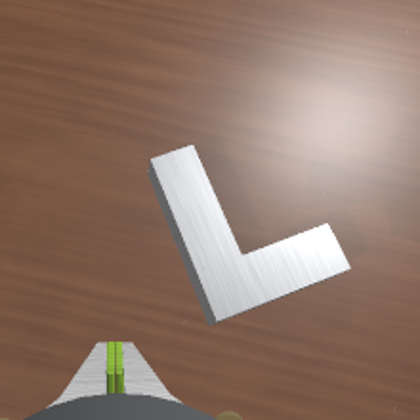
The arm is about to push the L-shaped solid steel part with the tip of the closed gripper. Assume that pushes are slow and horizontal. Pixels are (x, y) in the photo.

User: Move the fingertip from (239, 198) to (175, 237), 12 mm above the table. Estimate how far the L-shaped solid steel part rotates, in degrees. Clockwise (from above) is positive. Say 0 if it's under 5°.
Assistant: -35
